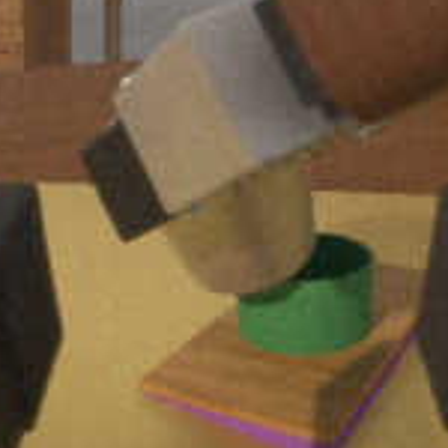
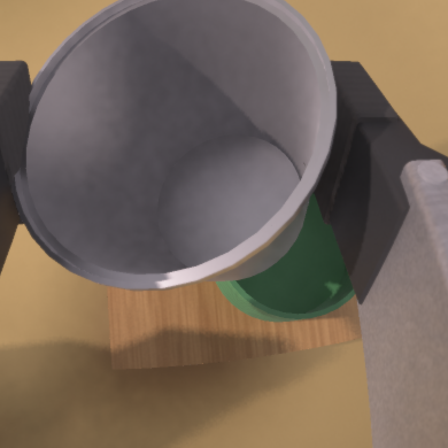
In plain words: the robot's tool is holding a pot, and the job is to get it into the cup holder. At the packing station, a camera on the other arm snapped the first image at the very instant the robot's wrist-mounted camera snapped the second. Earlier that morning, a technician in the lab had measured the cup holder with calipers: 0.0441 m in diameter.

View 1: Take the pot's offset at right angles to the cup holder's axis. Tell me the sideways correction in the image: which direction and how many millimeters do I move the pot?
Right, 17.2 mm

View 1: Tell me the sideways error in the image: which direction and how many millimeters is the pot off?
Left, 17.2 mm

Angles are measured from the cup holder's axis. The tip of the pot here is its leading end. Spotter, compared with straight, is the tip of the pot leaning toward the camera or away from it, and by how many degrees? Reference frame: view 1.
Away from the camera, 16°

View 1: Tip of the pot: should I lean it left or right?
Left.

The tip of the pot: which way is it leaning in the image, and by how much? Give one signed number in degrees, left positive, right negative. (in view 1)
-13°

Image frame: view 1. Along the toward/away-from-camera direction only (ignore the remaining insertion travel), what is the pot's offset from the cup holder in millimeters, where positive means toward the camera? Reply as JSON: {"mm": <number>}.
{"mm": 13.7}
